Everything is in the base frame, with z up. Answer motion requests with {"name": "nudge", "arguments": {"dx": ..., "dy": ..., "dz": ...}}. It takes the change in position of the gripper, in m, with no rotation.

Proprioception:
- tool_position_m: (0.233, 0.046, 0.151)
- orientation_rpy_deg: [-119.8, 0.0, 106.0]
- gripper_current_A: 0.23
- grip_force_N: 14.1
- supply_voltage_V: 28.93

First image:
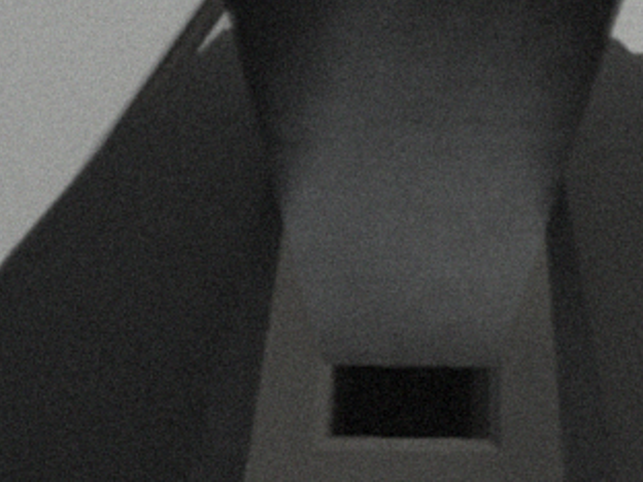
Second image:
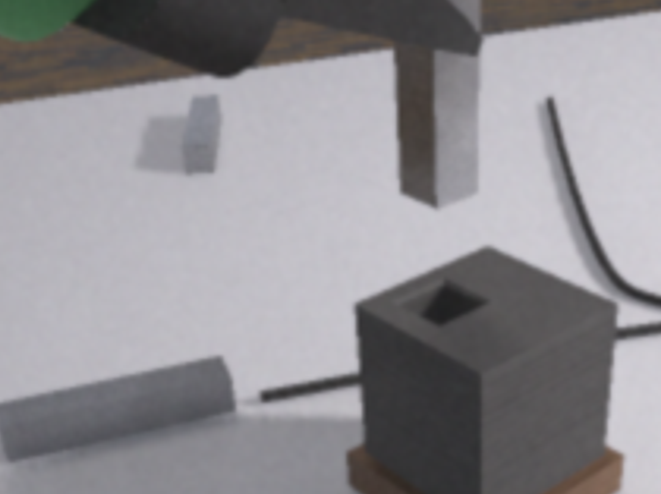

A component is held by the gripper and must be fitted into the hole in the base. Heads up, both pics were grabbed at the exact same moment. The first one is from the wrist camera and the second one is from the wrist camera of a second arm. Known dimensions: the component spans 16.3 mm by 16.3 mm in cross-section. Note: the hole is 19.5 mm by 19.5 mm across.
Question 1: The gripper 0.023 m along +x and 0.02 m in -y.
{"name": "nudge", "arguments": {"dx": 0.023, "dy": -0.020, "dz": 0.000}}
